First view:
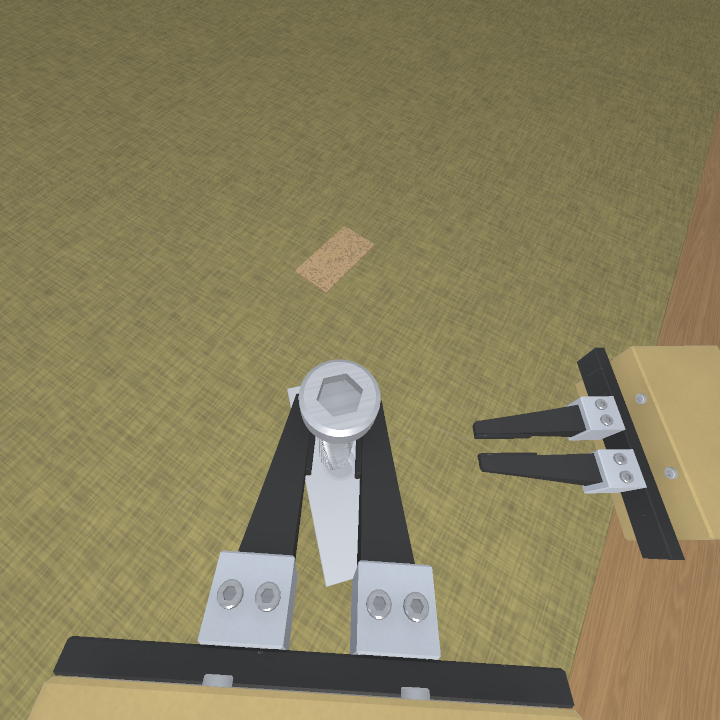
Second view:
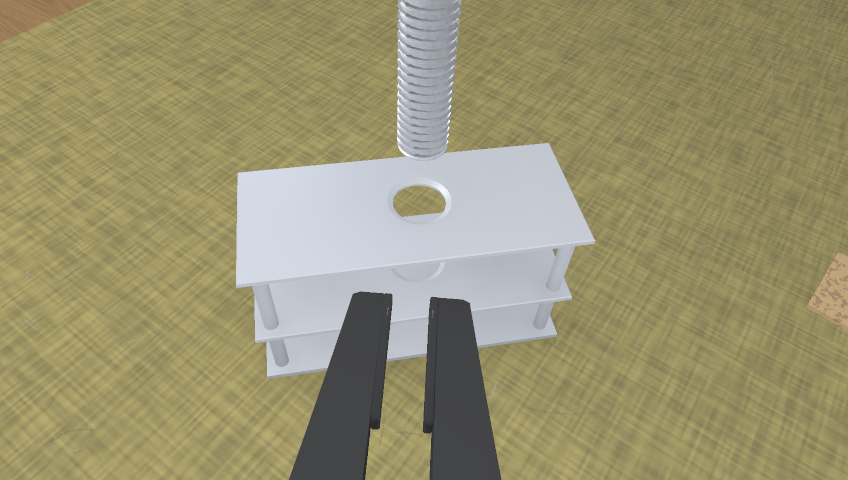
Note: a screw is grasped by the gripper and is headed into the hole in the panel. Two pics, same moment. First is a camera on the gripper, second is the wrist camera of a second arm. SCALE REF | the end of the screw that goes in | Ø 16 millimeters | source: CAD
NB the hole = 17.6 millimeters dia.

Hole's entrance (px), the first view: (340, 461)
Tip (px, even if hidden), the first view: (334, 455)
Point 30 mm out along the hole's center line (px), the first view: (342, 451)
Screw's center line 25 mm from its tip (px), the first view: (335, 444)
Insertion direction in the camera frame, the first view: [-0.05, 0.43, 0.90]
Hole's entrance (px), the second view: (419, 200)
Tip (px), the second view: (422, 145)
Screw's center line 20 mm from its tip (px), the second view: (425, 91)
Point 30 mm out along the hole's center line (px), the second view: (423, 129)
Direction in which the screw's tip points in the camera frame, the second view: [-0.04, 0.64, 0.77]
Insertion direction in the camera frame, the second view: [-0.04, 0.64, 0.77]
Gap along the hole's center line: 20.6 mm
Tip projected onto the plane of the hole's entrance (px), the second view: (420, 191)
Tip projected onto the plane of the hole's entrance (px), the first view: (333, 462)

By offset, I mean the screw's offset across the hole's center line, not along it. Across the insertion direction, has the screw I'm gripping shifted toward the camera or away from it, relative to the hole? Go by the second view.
It has shifted away from the camera.
